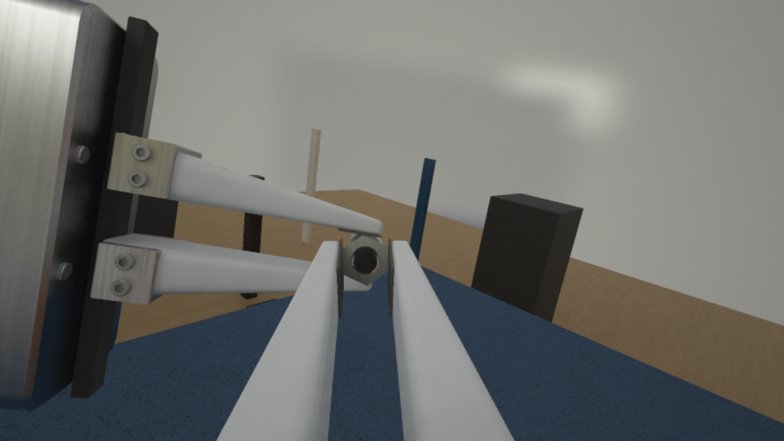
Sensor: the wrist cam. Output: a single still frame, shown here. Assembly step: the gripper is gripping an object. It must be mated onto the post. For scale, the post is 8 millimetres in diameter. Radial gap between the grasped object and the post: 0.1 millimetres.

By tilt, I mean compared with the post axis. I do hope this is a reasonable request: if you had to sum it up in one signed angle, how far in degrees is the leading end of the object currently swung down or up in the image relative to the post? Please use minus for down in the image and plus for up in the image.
-14°

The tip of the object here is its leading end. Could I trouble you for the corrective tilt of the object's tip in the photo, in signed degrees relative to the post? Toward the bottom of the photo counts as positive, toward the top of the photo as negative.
-14°

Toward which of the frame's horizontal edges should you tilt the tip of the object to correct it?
Toward the top edge

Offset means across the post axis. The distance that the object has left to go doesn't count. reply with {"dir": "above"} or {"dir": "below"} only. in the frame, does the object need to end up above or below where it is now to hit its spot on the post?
{"dir": "below"}

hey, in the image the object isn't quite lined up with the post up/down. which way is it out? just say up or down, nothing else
up

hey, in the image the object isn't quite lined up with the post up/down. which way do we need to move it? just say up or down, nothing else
down
